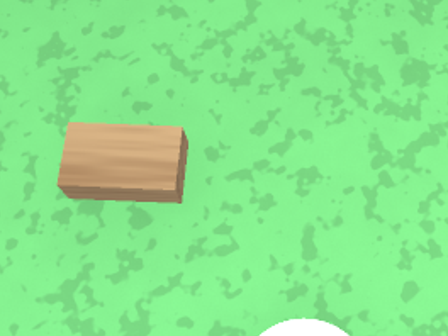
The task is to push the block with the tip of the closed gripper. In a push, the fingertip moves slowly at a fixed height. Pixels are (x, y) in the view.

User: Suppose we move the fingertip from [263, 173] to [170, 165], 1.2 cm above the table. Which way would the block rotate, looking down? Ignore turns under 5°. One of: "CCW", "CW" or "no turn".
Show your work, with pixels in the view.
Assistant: In the view, it goes mostly left.
The center of mass is at [125, 162].
The push's line passes through the center of mass.
Pushing left, through the center of mass, slides it with almost no turn.
Answer: no turn
